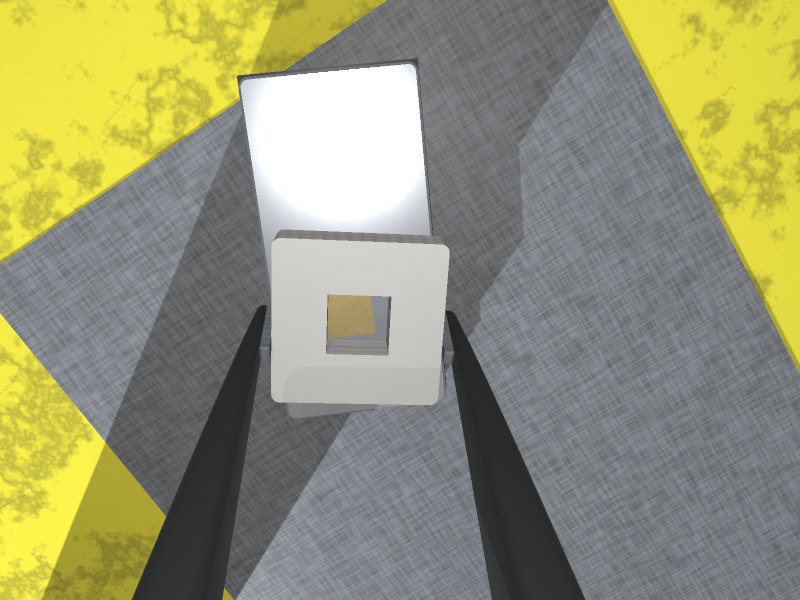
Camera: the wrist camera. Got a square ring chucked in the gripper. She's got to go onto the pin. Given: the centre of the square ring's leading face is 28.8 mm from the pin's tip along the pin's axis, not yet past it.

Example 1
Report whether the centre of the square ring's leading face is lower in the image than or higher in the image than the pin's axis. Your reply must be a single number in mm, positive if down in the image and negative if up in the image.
-8.2

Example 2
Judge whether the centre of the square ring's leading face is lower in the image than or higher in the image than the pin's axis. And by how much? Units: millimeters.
Higher, 8.2 mm

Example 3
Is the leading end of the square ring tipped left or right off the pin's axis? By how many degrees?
Right, 1°

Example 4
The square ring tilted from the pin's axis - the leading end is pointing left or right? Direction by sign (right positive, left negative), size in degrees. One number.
1

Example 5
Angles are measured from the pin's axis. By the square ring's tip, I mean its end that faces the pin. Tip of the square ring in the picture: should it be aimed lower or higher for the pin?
lower

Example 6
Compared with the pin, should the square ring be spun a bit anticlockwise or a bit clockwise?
anticlockwise

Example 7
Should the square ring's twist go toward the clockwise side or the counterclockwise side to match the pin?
counterclockwise
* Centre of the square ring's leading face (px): (357, 312)
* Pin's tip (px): (349, 313)
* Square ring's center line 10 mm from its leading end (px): (358, 325)
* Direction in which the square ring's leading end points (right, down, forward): [-0.07, -0.30, 0.95]
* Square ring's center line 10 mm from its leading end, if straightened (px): (358, 323)
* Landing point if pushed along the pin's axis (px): (355, 286)
